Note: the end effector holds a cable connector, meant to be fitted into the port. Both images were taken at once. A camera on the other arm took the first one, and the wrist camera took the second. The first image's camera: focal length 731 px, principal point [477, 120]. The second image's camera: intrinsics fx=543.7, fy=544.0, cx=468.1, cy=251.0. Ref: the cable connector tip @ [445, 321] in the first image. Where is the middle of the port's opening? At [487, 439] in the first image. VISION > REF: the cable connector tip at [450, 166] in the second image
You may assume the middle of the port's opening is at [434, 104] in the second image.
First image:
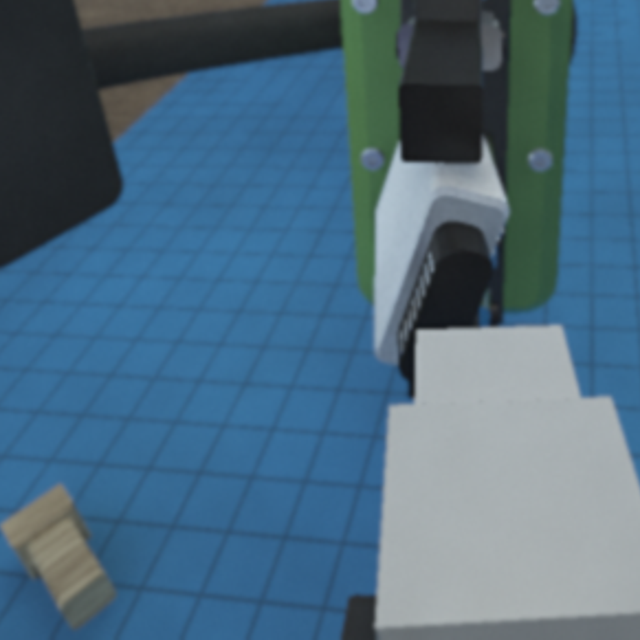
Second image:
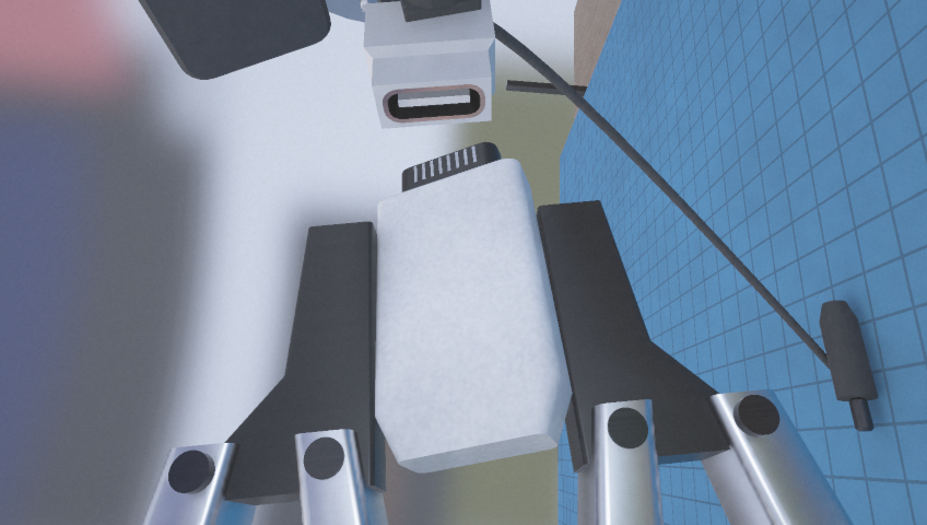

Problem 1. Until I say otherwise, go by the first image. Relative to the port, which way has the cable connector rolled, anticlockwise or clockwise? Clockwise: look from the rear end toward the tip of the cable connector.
Anticlockwise

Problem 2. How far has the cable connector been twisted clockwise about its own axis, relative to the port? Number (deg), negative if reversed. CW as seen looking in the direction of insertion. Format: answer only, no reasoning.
-19

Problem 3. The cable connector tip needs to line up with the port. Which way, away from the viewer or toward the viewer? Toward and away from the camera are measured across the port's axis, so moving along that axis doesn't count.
Toward

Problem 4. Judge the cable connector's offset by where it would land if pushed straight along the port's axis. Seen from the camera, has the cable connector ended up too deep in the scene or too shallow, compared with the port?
Too deep

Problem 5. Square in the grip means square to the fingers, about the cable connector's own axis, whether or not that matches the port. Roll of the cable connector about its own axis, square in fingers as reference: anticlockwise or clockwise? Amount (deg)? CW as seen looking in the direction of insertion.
Anticlockwise, 19°

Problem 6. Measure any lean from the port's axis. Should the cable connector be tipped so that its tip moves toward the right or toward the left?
Its tip should move toward the left.

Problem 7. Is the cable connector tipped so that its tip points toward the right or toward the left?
Its tip points toward the right.

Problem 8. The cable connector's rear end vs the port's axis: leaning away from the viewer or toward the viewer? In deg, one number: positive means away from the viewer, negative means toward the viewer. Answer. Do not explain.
1

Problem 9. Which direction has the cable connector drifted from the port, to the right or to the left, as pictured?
It has drifted to the left.

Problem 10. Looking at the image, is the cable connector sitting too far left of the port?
Yes

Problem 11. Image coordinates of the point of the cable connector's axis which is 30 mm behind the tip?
[427, 192]

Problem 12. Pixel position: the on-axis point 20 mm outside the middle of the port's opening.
[472, 290]

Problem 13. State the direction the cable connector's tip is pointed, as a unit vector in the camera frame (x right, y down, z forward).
[0.12, 0.36, -0.93]

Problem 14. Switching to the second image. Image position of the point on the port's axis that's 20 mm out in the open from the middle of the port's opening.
[438, 187]

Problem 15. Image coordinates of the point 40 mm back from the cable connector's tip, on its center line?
[472, 398]

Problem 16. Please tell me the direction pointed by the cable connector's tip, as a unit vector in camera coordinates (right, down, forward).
[-0.09, -0.81, 0.58]

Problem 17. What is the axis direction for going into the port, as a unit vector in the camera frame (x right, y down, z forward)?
[-0.07, -0.85, 0.53]

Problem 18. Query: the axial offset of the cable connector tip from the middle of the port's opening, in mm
18.1 mm

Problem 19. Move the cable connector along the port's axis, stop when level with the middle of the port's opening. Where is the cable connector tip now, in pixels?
[446, 91]

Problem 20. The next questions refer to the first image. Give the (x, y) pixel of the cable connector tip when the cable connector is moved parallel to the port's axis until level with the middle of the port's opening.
[450, 463]

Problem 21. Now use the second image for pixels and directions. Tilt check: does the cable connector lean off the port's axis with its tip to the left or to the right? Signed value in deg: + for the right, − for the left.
-1
